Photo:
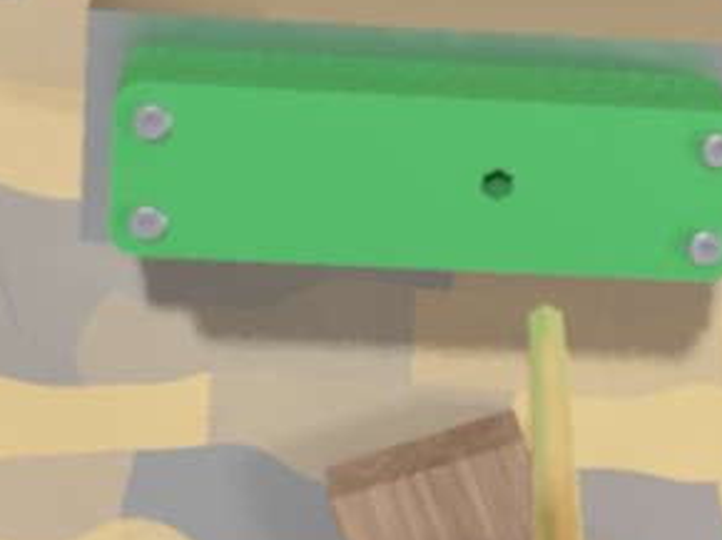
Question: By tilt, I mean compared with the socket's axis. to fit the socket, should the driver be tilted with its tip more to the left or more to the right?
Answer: left
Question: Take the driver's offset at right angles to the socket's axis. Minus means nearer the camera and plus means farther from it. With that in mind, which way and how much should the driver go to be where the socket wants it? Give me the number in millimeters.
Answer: -4 mm
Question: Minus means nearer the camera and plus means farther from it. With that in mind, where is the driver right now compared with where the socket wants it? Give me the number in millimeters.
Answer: +4 mm
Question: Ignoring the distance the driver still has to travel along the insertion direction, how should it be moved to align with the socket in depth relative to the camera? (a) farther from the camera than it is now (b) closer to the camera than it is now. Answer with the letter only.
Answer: b
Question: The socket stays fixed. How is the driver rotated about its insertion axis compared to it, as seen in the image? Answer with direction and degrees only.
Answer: counterclockwise 9 degrees
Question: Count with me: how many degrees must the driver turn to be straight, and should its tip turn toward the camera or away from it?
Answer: 4 degrees, toward the camera.
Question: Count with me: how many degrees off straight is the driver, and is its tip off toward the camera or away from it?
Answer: 4 degrees, away from the camera.
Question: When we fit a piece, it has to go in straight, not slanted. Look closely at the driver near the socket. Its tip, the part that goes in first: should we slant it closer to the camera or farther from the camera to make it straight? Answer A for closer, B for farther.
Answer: A
